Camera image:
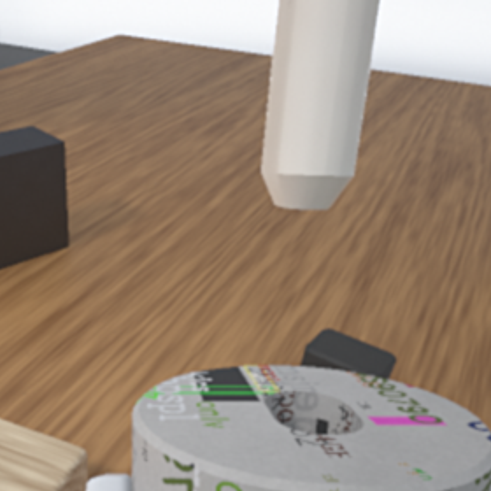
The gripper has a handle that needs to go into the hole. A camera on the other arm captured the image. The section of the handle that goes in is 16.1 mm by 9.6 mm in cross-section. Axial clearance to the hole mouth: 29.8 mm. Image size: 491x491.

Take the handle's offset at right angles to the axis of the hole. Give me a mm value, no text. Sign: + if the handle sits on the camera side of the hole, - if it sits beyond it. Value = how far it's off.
6.0

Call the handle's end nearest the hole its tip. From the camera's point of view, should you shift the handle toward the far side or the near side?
The far side

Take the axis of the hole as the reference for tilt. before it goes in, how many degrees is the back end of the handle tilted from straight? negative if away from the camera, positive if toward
+3°

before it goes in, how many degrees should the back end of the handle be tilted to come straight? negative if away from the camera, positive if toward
-3°

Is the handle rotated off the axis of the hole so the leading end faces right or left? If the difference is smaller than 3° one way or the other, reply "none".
none

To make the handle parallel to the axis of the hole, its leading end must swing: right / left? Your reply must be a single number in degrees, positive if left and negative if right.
-2

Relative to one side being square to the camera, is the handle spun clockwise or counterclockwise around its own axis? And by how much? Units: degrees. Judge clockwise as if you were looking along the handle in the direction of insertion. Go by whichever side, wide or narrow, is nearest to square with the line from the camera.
counterclockwise, 15°

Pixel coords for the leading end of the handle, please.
(300, 206)

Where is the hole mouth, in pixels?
(311, 410)

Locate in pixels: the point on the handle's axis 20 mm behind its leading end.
(322, 28)

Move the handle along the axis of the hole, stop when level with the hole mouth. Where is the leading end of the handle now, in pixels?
(282, 421)

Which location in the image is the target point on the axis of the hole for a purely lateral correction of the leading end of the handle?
(332, 205)
